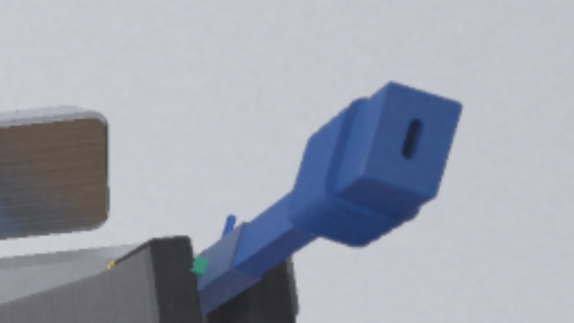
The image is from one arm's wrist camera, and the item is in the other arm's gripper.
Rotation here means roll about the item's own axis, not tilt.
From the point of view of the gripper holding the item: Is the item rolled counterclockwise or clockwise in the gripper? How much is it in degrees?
25 deg counterclockwise
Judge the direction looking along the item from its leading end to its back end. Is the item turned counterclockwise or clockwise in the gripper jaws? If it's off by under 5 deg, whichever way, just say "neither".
Clockwise
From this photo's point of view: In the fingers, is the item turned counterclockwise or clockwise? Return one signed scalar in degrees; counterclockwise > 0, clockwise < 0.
-25
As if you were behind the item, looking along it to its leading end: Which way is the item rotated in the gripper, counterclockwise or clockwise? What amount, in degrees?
25 deg counterclockwise
